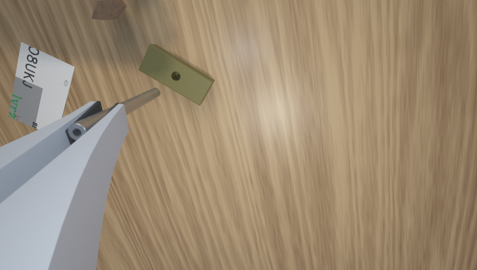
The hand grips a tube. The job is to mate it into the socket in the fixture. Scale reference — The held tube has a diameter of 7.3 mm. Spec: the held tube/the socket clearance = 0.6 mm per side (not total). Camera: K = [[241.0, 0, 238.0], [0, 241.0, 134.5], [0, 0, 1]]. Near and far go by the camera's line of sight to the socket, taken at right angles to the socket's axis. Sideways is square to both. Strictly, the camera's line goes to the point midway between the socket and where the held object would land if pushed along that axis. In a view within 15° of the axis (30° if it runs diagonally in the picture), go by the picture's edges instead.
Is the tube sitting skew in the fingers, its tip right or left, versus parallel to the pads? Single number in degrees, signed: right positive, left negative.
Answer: 1
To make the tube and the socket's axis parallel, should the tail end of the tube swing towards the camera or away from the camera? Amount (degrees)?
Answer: Away, 1 degree
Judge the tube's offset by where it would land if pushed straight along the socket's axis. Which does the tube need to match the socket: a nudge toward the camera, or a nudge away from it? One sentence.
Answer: It needs a nudge toward the camera.
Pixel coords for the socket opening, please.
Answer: (175, 76)
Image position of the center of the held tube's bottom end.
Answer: (155, 92)
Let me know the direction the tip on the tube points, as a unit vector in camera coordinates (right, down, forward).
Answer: [0.01, -0.33, 0.94]
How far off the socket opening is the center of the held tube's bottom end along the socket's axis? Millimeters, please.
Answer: Can't tell exactly from this far: roughly 52 to 78 mm. A closer look would help.
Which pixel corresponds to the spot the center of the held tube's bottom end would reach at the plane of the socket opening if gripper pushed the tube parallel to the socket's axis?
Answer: (175, 83)
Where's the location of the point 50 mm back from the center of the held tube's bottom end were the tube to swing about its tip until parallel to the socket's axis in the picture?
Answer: (123, 107)
